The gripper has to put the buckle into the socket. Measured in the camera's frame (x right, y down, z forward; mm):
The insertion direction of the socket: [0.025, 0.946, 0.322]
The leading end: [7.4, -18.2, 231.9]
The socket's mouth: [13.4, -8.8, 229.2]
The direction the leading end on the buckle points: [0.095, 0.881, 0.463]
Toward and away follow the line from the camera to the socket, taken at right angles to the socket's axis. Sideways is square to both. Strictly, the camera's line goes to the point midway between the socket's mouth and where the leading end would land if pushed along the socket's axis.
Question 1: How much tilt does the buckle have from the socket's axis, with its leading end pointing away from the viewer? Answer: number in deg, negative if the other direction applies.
9

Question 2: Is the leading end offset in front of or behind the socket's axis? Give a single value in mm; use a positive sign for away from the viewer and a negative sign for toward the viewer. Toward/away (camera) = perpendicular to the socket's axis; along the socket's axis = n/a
5.3

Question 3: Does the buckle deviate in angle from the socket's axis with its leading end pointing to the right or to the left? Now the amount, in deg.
4° right

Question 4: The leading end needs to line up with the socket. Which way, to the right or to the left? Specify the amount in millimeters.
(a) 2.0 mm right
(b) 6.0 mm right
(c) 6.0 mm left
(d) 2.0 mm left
b
